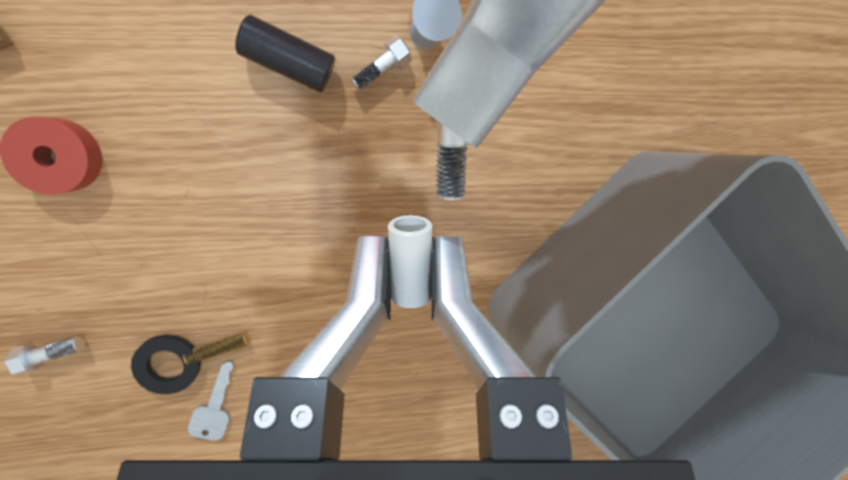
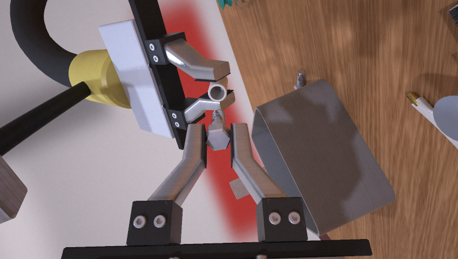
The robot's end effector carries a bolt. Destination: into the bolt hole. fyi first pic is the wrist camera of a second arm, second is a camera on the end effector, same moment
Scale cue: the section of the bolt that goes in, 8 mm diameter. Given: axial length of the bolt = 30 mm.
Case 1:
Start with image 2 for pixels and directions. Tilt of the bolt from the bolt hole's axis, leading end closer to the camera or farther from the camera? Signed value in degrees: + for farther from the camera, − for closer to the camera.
+1

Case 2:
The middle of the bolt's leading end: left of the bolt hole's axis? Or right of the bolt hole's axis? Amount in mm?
3.2 mm right

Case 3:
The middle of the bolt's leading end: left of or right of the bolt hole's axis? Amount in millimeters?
3.2 mm right

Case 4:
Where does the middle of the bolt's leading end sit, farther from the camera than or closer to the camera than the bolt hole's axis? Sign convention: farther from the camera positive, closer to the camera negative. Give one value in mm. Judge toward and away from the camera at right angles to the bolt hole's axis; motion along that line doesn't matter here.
+10.3

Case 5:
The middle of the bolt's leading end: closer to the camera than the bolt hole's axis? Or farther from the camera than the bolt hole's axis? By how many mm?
10.3 mm farther

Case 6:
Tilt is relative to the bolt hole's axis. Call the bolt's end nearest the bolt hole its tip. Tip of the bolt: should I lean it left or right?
Right.
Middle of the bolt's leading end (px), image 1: (450, 195)
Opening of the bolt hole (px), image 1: (410, 224)
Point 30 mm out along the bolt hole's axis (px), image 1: (408, 112)
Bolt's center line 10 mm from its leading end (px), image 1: (451, 157)
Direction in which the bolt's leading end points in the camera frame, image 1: [-0.01, 0.90, 0.43]
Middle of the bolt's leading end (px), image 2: (218, 114)
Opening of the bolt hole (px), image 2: (217, 93)
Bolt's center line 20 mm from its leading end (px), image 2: (218, 130)
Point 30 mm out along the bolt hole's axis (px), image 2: (213, 113)
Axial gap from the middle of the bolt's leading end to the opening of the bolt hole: 8.8 mm
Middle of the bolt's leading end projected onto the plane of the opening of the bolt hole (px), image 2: (219, 108)
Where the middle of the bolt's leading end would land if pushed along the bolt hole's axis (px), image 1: (449, 225)
